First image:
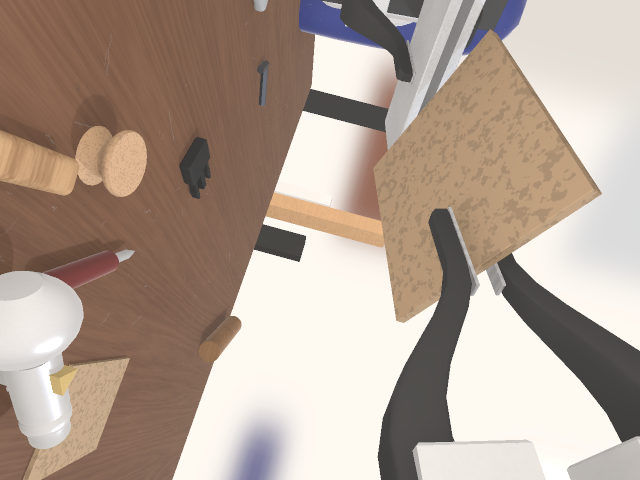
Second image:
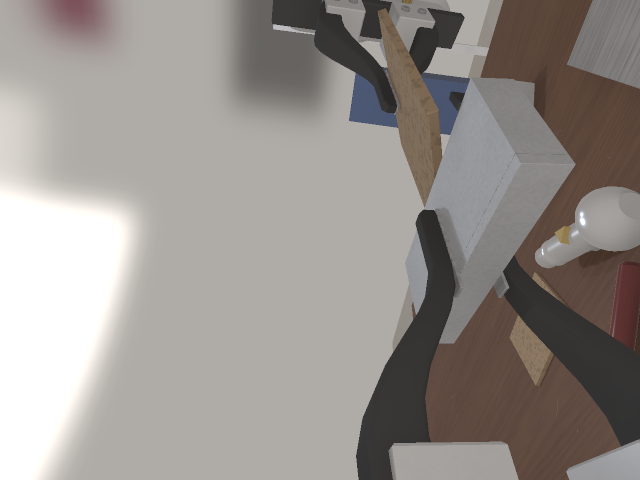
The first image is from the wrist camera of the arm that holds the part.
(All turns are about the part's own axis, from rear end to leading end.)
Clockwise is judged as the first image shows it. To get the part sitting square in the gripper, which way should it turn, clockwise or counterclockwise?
Counterclockwise

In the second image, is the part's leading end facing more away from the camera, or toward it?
Toward

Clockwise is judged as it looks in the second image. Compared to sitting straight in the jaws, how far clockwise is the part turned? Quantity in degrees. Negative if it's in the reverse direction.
-27

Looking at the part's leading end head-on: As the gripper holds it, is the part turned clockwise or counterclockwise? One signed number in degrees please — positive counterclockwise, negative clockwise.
27

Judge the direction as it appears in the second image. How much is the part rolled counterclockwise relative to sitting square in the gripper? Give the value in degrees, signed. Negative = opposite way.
27
